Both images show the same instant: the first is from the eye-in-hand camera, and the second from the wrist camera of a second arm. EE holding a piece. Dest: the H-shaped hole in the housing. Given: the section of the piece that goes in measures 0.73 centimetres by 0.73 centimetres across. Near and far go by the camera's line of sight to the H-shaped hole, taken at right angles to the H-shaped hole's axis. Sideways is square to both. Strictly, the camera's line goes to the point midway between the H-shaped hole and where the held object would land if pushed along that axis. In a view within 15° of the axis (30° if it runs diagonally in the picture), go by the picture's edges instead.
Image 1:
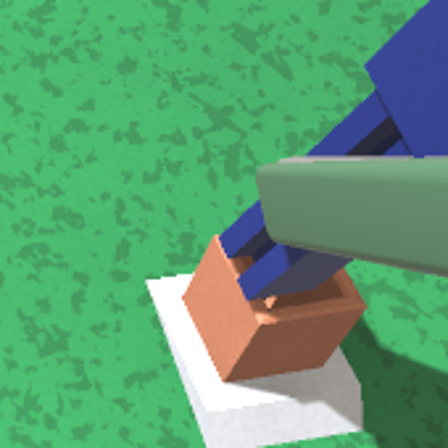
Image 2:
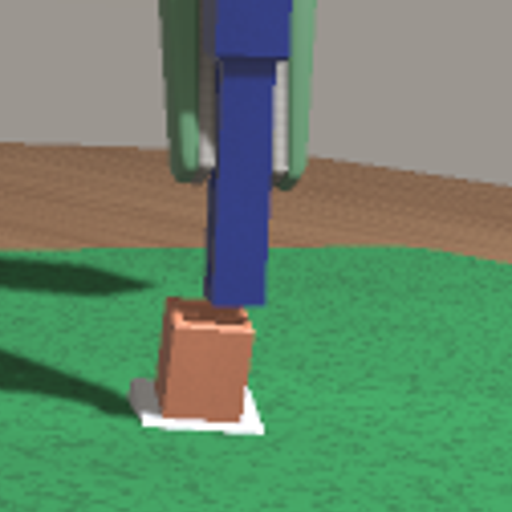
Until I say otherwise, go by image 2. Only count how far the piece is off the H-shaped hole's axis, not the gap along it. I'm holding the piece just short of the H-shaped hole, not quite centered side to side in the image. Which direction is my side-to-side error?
Rightward.
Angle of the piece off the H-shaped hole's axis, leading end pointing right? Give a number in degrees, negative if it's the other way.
+5
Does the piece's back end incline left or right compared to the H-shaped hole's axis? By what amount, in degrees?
Left, 5 degrees
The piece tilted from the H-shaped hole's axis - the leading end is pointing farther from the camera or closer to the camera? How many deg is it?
Closer, 9 degrees
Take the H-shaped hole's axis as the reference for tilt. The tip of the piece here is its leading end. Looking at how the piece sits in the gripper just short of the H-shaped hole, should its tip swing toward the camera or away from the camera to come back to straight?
Its tip should swing 9° away from the camera.
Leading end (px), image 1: [265, 263]
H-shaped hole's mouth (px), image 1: [289, 268]
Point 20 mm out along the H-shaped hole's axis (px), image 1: [358, 160]
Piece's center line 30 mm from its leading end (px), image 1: [421, 133]
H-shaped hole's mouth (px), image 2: [209, 312]
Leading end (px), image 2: [233, 301]
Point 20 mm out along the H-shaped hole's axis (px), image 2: [228, 176]
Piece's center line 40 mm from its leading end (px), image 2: [246, 15]
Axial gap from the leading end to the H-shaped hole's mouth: 1.9 mm
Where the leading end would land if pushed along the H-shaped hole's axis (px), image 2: [232, 314]
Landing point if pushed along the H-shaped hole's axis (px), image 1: [259, 272]
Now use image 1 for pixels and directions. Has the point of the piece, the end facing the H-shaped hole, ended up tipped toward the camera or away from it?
Away from it
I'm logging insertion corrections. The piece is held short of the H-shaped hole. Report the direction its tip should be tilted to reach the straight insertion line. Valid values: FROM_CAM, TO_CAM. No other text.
TO_CAM
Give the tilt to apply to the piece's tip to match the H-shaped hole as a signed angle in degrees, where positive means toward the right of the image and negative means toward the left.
+10°
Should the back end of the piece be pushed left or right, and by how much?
Left, 10°
